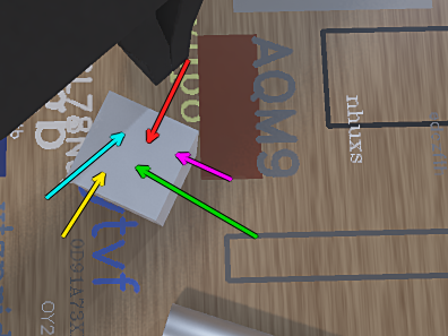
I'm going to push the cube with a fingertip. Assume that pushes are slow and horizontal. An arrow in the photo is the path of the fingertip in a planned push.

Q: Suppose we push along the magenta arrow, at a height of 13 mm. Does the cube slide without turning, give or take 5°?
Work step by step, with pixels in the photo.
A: The push goes from (230, 179) to (178, 155).
In the photo, it goes mostly left.
The center of mass is at (138, 165). Projected to the push's height, it's at (140, 169).
The push's line passes above the center of mass.
Pushing left, above the center of mass, turns it counterclockwise.
Answer: No.
